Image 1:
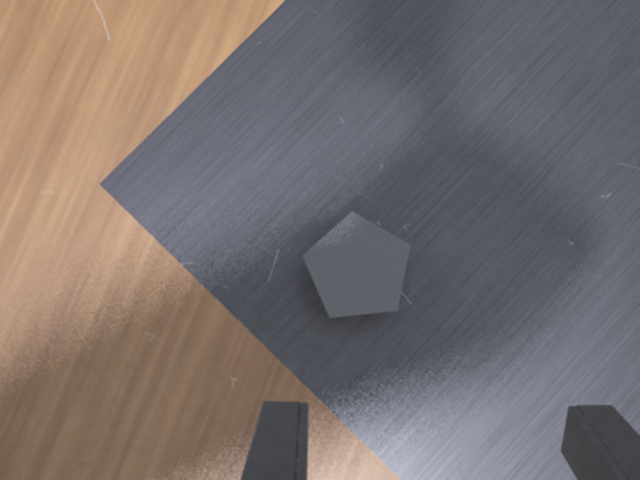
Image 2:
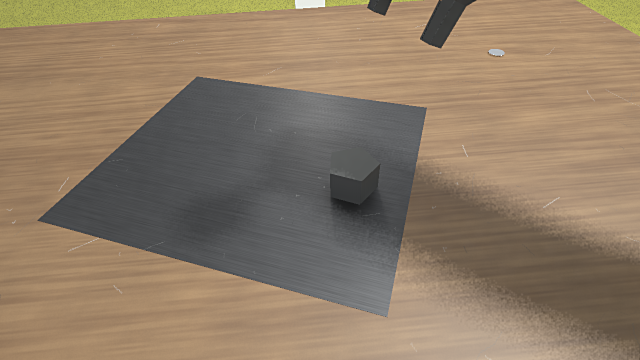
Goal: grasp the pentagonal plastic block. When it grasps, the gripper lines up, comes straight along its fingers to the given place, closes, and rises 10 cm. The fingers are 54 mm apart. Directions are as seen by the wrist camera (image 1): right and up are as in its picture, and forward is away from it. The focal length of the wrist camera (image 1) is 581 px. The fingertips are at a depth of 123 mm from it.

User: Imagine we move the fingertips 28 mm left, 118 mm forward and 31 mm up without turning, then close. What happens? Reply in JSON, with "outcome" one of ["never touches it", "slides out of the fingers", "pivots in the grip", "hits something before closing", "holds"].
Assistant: {"outcome": "hits something before closing"}

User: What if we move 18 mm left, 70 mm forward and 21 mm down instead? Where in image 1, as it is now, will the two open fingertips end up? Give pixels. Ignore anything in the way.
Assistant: (257, 421) and (420, 423)

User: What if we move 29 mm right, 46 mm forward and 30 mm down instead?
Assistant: (410, 476) and (595, 478)
